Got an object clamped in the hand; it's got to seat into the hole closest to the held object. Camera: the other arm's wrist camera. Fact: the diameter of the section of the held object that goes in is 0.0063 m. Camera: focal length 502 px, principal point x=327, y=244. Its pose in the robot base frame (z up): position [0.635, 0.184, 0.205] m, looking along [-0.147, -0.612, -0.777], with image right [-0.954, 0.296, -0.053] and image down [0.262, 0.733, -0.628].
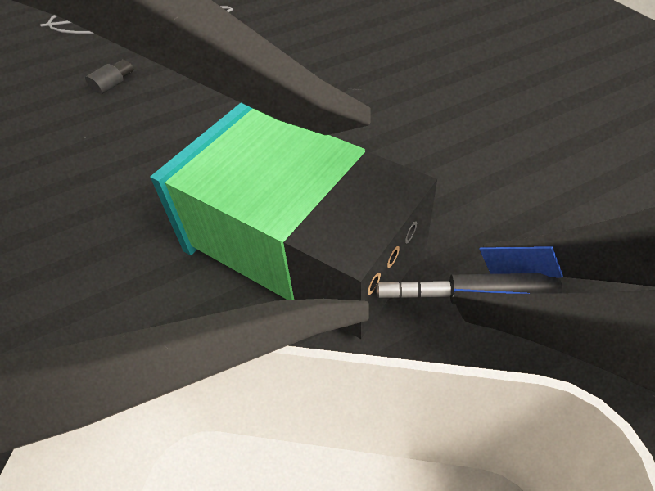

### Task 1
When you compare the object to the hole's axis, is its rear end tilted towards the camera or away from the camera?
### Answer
Away
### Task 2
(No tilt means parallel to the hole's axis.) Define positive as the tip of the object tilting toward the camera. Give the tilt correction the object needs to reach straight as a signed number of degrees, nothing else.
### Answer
-17
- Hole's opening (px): x=374, y=283
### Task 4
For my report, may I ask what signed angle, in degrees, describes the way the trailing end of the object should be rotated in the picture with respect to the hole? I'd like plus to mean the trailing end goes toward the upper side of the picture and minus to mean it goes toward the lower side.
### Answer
-28°
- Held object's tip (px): x=376, y=290
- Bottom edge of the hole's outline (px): x=370, y=290
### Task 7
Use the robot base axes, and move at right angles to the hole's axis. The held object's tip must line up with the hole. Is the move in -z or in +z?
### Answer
+z
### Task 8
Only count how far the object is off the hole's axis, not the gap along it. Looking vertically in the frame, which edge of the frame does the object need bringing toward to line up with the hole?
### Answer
The top edge
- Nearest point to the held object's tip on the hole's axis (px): x=377, y=284
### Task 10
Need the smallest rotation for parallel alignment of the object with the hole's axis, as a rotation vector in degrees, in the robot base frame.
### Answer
[-1, -1, -32]
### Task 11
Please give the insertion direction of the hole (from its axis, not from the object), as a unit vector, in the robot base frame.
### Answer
[0.63, -0.78, 0.00]
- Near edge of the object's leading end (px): x=376, y=289
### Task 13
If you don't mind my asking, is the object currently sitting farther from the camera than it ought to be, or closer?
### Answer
farther
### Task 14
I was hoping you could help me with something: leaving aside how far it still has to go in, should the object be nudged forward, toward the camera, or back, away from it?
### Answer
forward
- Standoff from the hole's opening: 1.3 mm
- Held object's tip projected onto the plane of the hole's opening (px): x=373, y=288
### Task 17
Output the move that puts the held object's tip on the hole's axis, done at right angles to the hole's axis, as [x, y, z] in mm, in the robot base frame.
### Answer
[-0.3, -0.2, 3.2]
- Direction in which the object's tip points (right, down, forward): [-1.00, 0.02, 0.08]
